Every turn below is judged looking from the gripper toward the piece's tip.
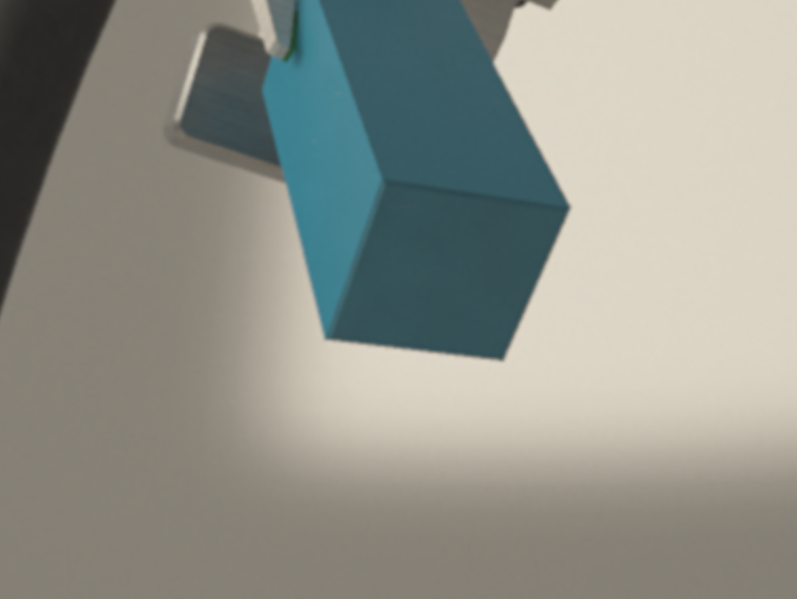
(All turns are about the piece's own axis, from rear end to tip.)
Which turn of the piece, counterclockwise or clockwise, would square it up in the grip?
counterclockwise
